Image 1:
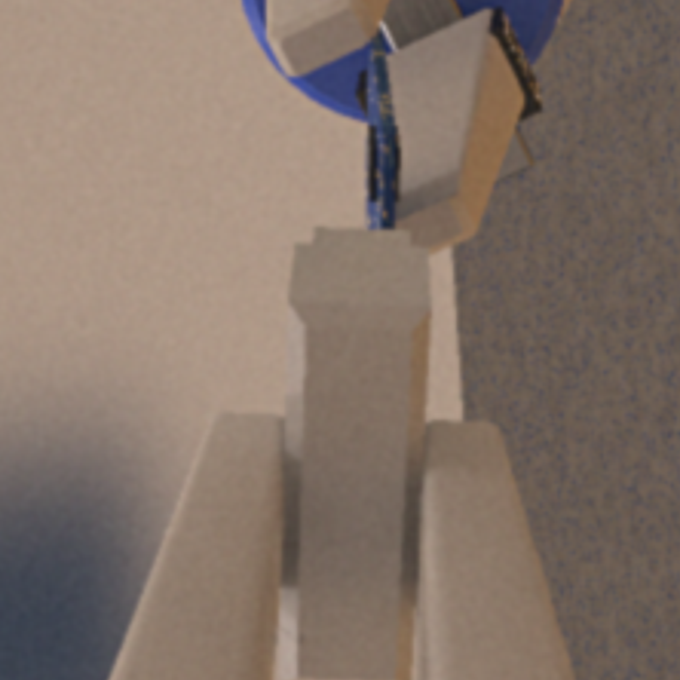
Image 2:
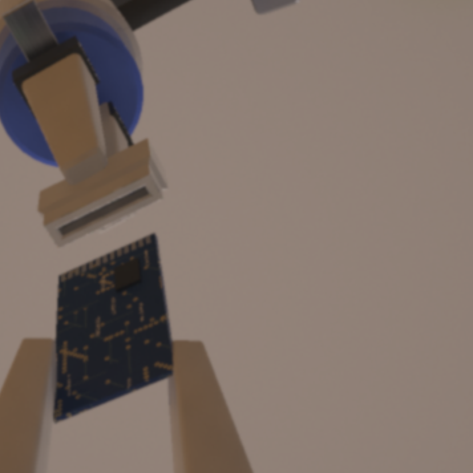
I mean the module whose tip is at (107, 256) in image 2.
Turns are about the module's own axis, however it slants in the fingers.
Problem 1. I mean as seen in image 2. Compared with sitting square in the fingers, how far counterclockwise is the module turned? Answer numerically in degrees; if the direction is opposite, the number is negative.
+28
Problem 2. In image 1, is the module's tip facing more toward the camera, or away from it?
Toward
